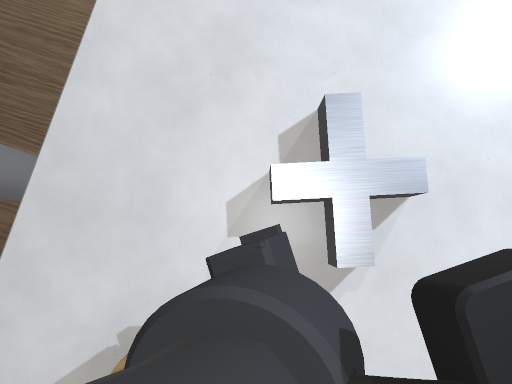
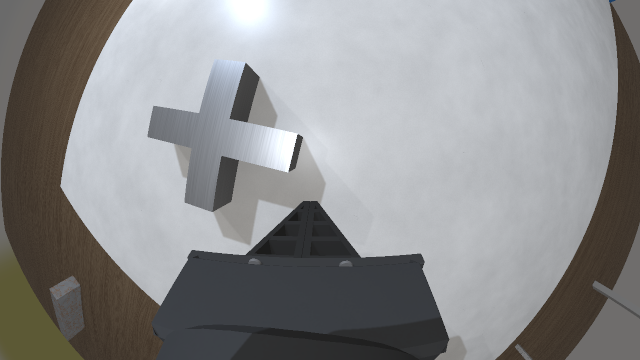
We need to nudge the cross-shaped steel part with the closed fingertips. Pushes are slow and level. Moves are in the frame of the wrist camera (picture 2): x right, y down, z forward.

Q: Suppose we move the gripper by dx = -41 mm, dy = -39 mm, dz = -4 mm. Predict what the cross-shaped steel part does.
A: It slides, and turns counterclockwise by about 15° (seen from above).

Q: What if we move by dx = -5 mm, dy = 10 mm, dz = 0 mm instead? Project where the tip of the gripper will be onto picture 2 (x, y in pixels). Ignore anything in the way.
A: (301, 219)
